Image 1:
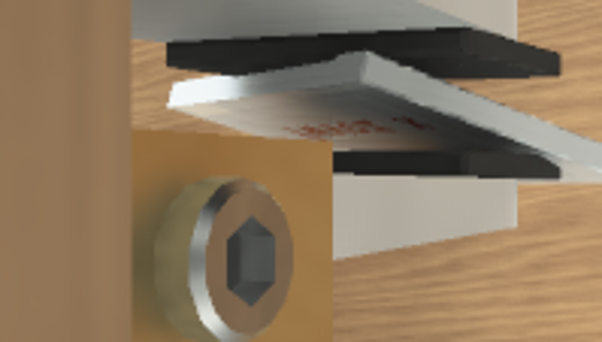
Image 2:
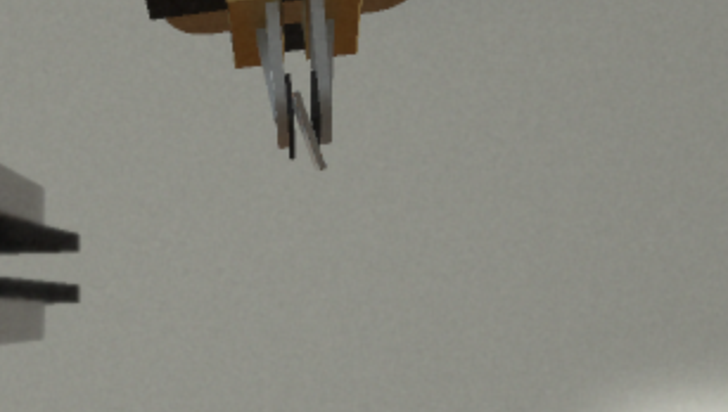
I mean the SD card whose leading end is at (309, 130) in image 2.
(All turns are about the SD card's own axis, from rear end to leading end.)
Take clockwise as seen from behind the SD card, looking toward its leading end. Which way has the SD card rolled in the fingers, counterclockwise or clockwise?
Clockwise

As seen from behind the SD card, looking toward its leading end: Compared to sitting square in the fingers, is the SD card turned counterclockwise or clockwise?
Clockwise

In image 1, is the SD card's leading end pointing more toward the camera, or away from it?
Away
